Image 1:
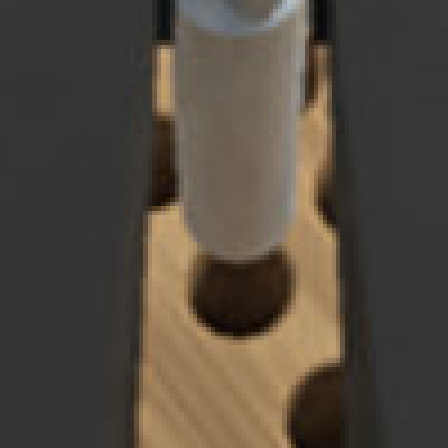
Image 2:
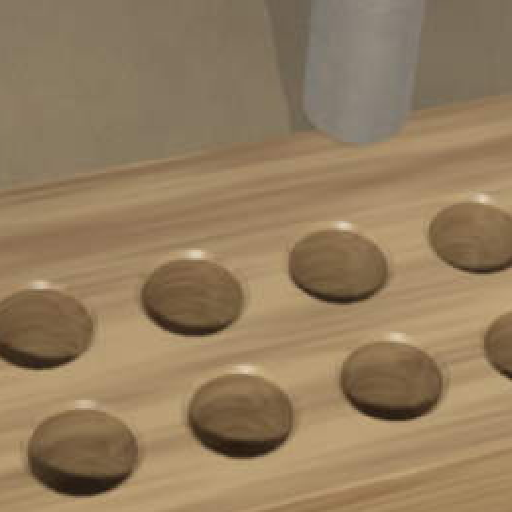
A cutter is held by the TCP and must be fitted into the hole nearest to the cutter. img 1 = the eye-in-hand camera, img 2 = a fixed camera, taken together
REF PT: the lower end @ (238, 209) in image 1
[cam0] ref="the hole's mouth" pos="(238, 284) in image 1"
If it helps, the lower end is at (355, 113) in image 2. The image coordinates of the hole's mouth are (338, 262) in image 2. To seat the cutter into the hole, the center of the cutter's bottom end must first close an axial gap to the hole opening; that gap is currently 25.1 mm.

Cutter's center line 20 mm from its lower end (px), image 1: (237, 136)
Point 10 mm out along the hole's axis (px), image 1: (238, 255)
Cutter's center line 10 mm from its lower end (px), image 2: (363, 46)
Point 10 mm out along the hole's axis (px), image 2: (345, 206)
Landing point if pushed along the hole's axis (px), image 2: (337, 261)
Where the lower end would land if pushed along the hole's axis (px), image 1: (238, 285)
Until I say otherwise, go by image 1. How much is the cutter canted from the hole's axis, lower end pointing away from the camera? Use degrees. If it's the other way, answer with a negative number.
0
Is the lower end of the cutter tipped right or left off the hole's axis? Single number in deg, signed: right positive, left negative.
0
